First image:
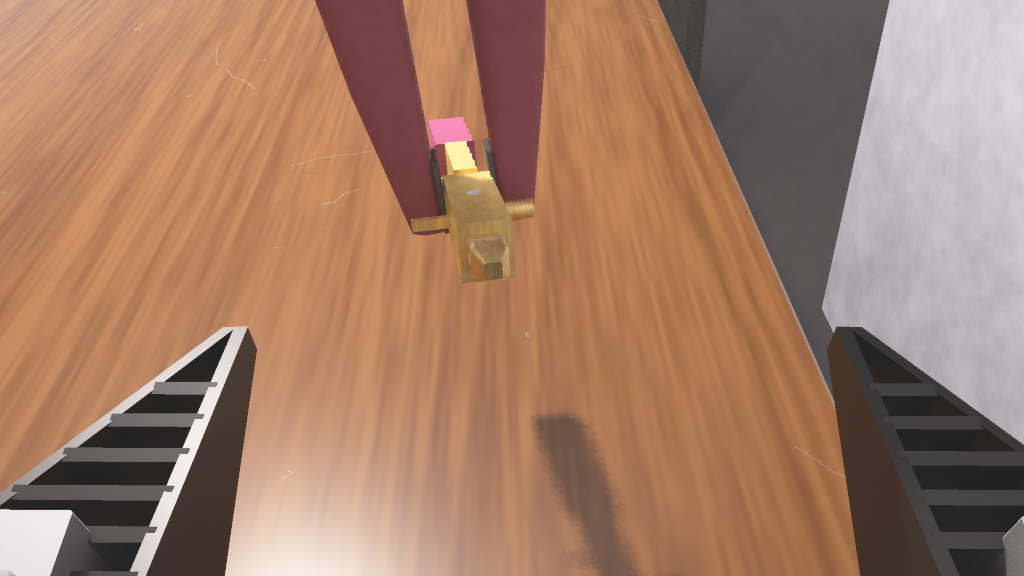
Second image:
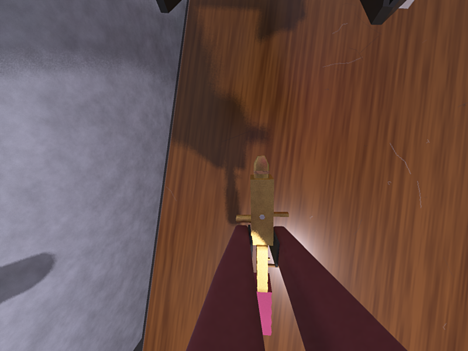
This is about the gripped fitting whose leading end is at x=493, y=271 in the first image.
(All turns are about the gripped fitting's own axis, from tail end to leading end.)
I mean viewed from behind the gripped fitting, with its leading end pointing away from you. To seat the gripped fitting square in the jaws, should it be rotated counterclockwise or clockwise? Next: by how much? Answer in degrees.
clockwise, 5°
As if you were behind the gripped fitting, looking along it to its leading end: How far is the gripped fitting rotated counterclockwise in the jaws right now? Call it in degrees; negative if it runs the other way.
+5
